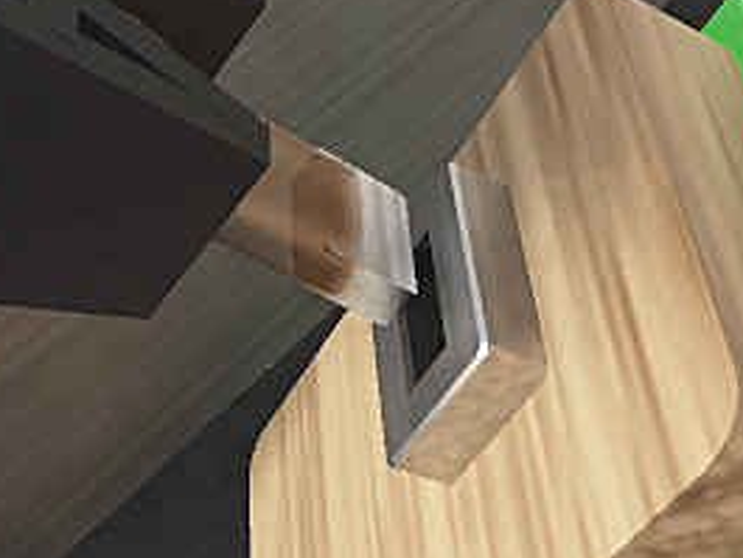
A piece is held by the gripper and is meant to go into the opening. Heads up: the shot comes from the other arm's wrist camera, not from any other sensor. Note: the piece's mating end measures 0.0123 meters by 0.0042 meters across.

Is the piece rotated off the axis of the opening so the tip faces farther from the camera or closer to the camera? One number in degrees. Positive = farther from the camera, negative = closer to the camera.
+4

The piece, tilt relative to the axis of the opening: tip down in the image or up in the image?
Down

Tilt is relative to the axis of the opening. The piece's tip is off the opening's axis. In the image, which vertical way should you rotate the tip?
Up

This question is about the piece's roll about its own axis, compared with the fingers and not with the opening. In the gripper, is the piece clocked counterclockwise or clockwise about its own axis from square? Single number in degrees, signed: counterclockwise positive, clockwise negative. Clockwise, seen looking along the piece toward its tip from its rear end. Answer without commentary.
0

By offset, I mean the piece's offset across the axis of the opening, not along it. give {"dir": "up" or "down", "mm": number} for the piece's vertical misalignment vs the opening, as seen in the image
{"dir": "up", "mm": 3.2}

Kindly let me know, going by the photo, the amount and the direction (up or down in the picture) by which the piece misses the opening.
Up, 3.2 mm

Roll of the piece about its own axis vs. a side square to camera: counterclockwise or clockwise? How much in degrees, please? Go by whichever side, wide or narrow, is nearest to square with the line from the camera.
Clockwise, 33°

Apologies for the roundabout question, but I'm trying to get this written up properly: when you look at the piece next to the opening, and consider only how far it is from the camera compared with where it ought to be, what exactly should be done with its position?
Move it closer to the camera

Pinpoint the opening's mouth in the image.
(418, 310)

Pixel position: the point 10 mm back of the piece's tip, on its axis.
(295, 207)

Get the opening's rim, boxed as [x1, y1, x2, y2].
[396, 237, 442, 386]

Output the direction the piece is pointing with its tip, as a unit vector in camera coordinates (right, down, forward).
[0.78, 0.31, 0.54]

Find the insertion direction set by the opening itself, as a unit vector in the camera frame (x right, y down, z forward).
[0.85, 0.24, 0.48]

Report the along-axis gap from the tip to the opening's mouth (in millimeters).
2.5 mm

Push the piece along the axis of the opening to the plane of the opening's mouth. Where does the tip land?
(422, 270)
